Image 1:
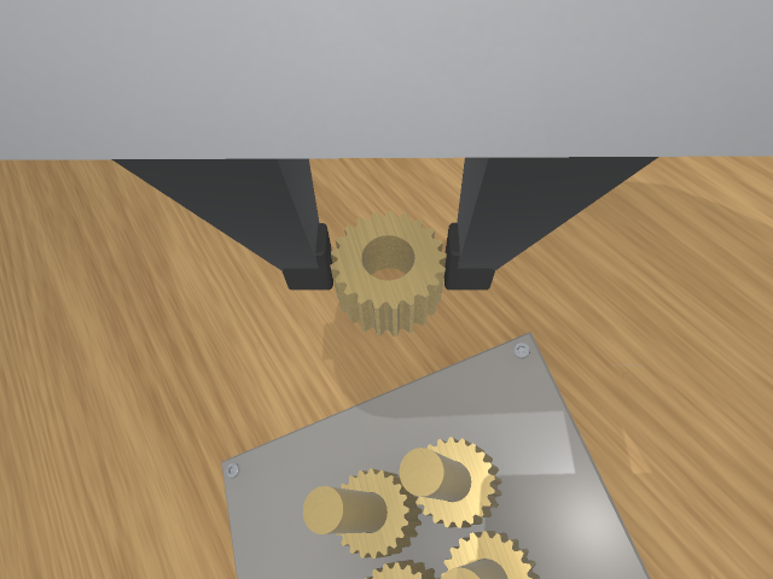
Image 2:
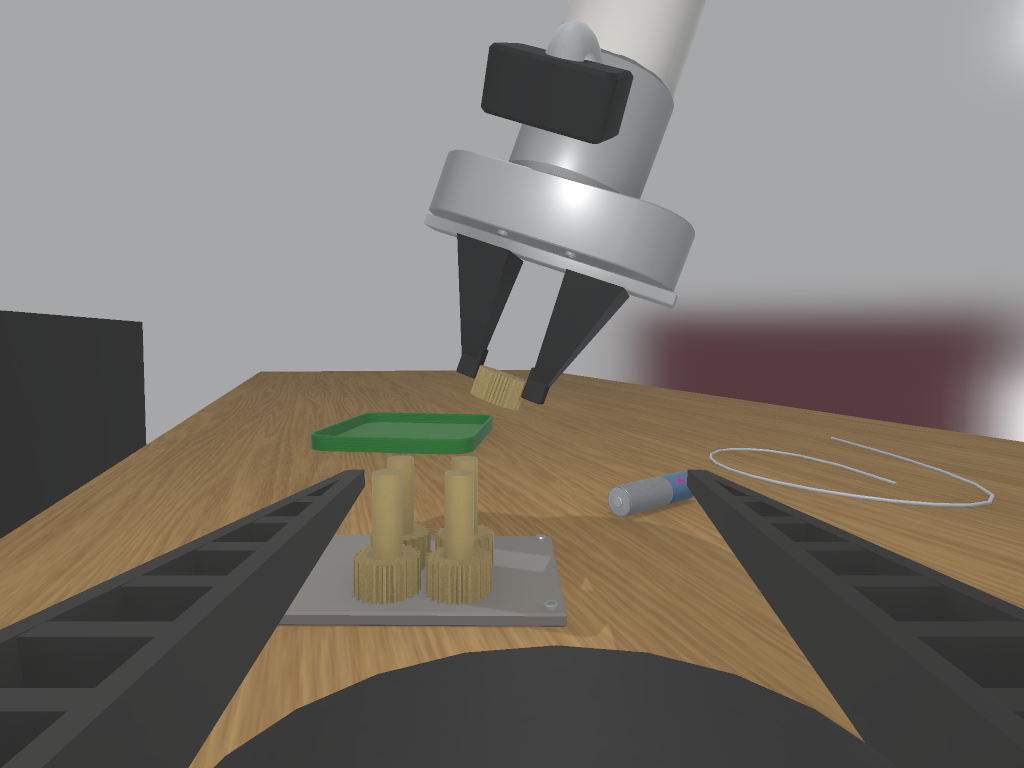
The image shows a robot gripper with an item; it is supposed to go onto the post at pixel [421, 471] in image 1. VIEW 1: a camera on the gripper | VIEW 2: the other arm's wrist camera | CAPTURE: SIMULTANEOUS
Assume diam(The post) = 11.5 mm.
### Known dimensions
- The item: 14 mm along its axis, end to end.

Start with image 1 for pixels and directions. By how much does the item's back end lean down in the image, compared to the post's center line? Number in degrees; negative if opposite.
-5

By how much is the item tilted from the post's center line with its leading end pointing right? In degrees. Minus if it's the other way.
-19

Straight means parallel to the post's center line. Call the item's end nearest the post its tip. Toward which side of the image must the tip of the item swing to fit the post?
Right

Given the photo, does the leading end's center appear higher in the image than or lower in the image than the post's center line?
Higher

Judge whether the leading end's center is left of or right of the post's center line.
Left
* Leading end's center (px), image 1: (389, 288)
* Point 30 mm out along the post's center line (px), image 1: (378, 458)
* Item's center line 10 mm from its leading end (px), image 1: (388, 267)
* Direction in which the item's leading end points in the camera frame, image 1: [0.02, 0.49, 0.87]
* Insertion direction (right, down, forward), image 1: [0.34, 0.39, 0.86]
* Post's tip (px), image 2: (464, 458)
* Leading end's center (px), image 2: (494, 400)
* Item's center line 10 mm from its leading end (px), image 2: (501, 382)
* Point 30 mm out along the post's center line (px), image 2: (465, 389)
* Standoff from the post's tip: 21.1 mm
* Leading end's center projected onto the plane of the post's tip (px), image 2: (494, 443)
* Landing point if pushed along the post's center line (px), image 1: (414, 318)
